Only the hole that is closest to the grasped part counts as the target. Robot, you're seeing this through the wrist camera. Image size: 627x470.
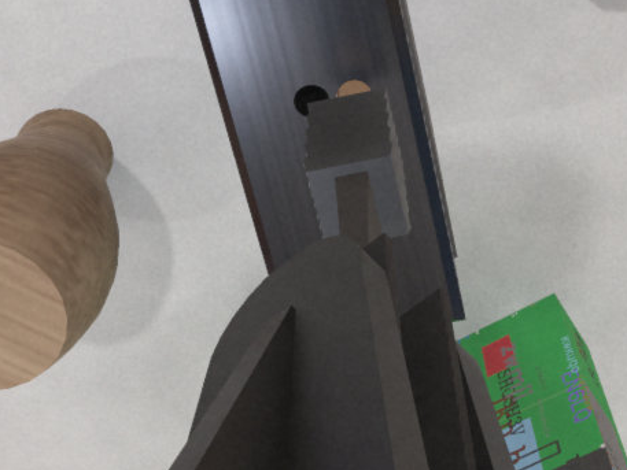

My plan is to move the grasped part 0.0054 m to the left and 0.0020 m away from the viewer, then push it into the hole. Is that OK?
Yes. It's already straight, so go ahead.
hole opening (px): (311, 101)
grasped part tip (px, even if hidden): (354, 94)
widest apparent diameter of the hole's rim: 36 px
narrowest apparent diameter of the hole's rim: 33 px
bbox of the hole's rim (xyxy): [293, 84, 329, 117]
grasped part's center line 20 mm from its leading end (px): (357, 169)
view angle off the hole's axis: 24°
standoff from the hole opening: 0.0022 m
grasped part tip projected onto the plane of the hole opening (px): (354, 87)
